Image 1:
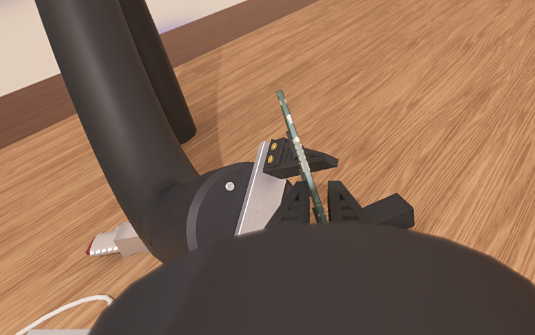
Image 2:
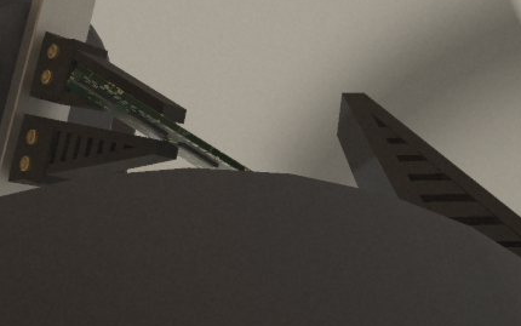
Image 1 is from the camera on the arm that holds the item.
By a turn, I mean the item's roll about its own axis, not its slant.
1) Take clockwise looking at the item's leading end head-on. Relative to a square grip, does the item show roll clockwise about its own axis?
yes
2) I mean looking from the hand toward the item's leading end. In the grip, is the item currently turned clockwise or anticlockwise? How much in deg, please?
anticlockwise, 18°
